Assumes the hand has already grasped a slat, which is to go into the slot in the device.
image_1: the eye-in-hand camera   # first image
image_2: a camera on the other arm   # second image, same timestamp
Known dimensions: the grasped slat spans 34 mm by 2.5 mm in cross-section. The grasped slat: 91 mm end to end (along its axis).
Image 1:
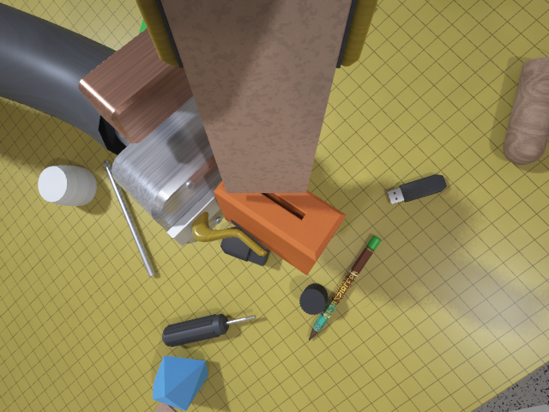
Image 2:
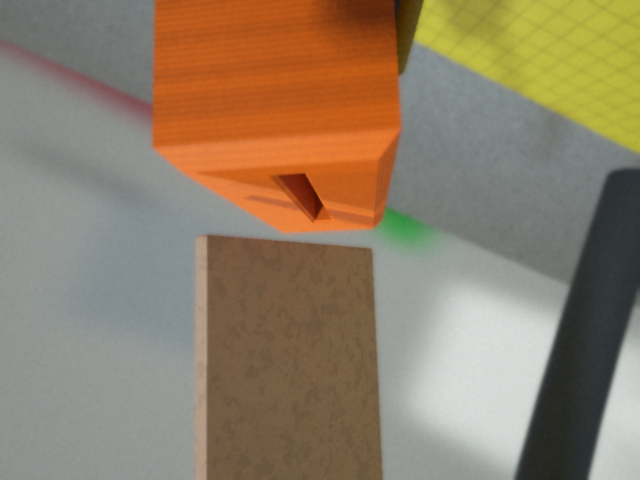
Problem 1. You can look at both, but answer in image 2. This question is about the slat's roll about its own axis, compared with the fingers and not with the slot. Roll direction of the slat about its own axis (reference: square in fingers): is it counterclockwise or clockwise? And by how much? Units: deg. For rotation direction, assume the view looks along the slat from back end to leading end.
0°
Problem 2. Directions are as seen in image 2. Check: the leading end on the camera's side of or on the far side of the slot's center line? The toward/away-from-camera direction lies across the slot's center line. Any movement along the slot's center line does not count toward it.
Camera's side
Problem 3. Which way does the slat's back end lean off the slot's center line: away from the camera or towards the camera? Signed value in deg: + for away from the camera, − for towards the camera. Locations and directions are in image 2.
0
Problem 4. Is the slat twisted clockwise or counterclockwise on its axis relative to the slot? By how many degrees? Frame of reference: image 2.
35° counterclockwise
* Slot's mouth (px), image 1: (271, 195)
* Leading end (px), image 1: (266, 190)
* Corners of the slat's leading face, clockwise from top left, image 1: (227, 187), (305, 187), (306, 193), (226, 193)
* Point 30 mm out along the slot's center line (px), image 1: (271, 164)
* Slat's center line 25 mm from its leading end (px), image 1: (265, 163)
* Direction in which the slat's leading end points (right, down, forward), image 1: [0.00, 0.34, 0.94]
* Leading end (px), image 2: (301, 243)
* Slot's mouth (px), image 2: (311, 205)
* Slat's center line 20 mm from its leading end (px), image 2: (304, 379)
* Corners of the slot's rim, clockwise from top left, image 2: (274, 176), (303, 174), (331, 222), (315, 222)
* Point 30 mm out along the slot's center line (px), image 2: (316, 404)
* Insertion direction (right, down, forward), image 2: [-0.03, -0.99, 0.11]
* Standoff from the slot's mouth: 6.1 mm
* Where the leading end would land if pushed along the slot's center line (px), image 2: (300, 204)
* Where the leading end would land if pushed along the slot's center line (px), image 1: (266, 195)
